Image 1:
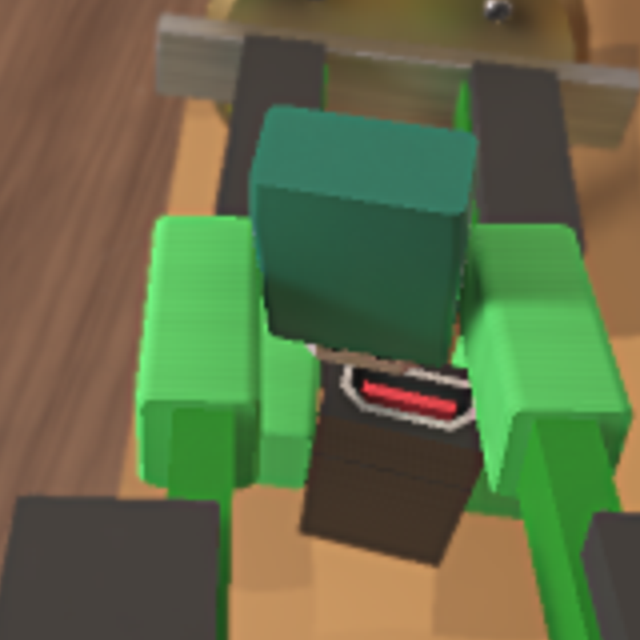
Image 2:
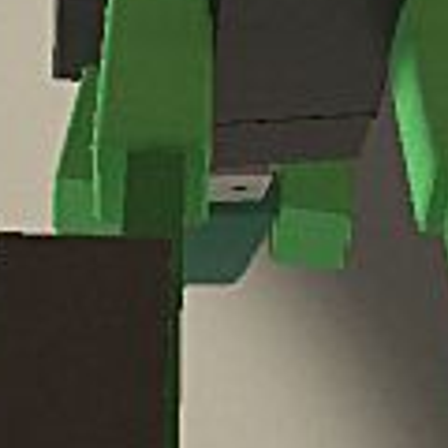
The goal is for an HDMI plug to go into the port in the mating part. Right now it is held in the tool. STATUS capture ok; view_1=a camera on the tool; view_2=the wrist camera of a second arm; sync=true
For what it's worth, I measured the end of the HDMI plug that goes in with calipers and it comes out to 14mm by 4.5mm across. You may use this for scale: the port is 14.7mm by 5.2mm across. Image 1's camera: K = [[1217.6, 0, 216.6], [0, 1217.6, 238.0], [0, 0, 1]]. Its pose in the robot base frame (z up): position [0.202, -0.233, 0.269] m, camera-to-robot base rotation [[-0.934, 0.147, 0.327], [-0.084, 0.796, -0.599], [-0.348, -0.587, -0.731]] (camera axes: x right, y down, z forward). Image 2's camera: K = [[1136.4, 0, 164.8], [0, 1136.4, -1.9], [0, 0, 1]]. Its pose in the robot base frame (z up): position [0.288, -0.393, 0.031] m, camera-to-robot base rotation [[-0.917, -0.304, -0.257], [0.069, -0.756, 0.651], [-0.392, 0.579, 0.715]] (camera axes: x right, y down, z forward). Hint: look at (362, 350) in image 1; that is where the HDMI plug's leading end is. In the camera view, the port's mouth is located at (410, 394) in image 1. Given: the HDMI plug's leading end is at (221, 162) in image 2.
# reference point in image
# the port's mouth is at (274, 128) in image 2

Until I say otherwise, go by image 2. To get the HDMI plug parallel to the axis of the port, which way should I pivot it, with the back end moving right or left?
Right
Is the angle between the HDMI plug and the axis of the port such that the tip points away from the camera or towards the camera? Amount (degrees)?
7.3° towards
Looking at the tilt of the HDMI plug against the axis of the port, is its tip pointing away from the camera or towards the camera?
Towards
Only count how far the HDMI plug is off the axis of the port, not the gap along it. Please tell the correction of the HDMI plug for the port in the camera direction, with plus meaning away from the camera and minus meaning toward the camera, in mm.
+1.9 mm
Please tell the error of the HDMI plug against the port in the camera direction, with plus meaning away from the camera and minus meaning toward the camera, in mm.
-1.9 mm
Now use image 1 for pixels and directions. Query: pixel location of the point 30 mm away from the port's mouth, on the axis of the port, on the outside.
(453, 248)
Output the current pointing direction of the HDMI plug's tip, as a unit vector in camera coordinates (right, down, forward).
[0.10, 0.48, 0.87]
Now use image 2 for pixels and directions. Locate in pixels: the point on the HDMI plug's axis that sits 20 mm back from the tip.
(198, 214)
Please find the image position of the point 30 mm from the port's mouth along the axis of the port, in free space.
(254, 238)
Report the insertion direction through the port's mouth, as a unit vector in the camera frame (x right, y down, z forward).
[0.03, -0.64, -0.76]
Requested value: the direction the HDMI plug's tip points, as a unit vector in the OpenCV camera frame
[0.13, -0.52, -0.84]
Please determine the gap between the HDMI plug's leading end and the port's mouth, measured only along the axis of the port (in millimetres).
7.1
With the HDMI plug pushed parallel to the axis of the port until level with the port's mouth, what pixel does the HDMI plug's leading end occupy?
(224, 133)
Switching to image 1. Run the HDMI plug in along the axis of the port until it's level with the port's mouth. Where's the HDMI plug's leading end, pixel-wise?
(356, 380)
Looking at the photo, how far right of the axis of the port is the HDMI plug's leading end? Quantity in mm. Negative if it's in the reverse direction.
-6.7
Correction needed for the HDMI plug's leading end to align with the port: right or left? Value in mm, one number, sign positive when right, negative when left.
6.7
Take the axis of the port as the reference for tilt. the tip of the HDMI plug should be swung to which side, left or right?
left
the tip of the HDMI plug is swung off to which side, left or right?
right
